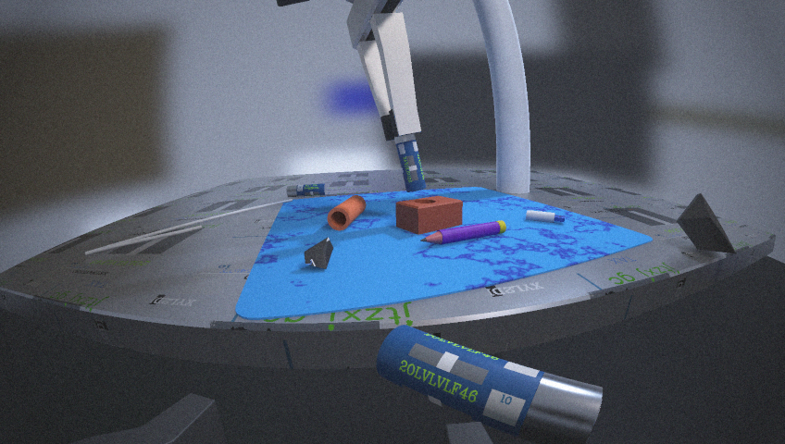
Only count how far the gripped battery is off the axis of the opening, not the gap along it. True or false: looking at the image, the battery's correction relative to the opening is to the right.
True

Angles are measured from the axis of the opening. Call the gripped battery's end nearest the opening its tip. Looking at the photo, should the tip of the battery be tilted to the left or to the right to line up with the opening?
To the left.
